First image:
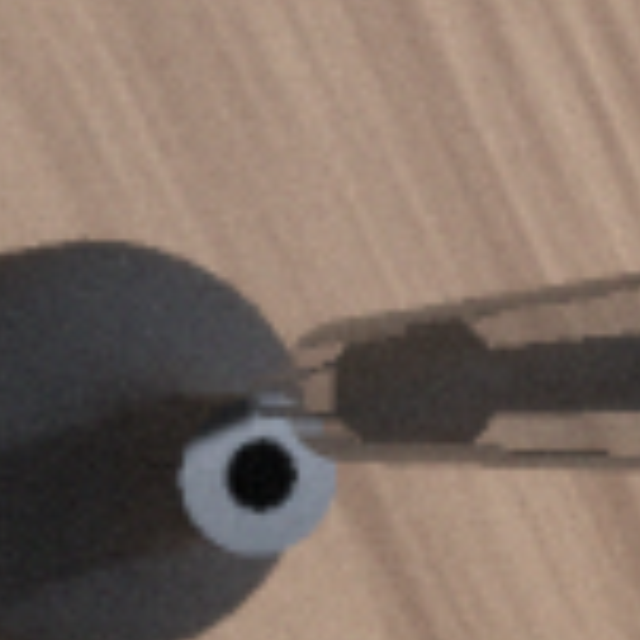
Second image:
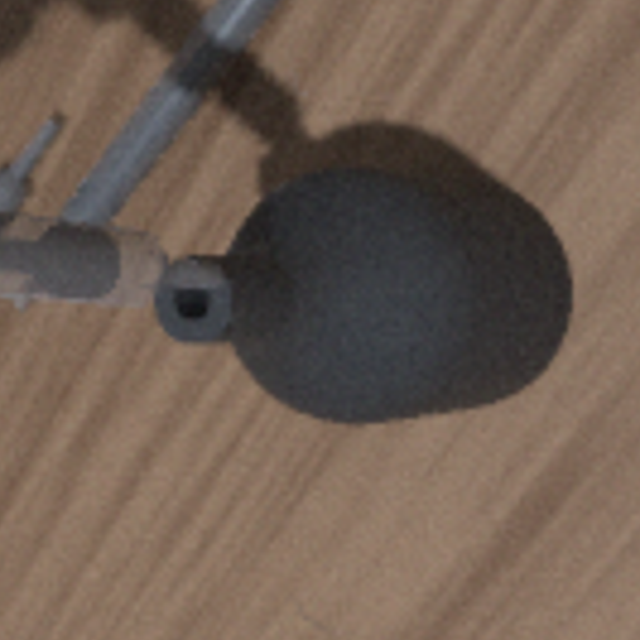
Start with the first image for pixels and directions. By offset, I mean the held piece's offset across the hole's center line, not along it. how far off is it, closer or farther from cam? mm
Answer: closer, 1.3 mm
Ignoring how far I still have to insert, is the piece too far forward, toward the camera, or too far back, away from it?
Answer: It's too far forward.
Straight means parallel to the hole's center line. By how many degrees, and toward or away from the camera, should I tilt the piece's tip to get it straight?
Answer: 3 degrees, toward the camera.
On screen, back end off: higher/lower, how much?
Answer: Higher, 2°
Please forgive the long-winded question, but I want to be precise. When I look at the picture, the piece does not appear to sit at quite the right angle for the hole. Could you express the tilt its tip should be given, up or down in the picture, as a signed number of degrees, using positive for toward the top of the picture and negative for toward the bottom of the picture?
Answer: +2°
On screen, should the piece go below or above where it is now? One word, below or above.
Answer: below
